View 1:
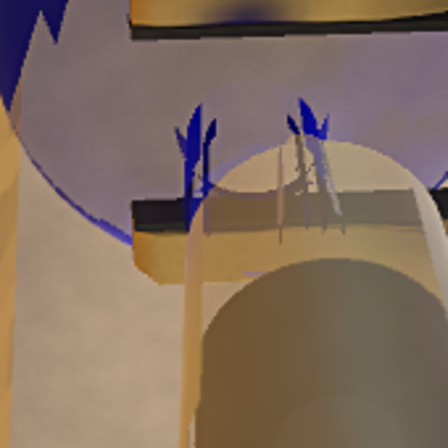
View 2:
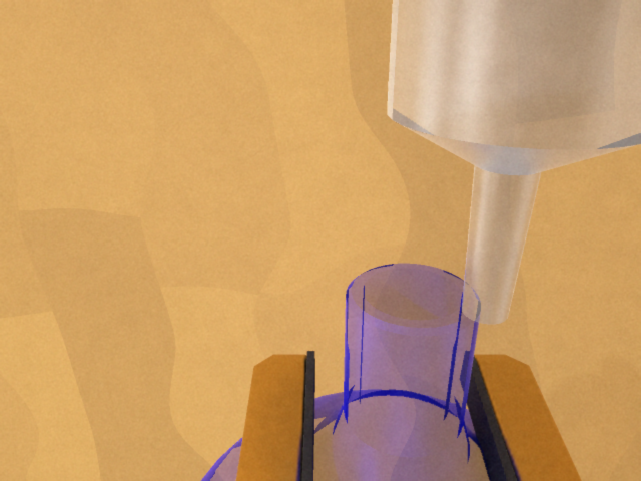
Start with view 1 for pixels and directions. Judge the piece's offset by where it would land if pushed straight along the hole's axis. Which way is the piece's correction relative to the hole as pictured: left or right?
Left

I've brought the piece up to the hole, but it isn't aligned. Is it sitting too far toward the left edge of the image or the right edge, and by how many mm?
The right edge, 3.3 mm

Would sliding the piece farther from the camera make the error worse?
No
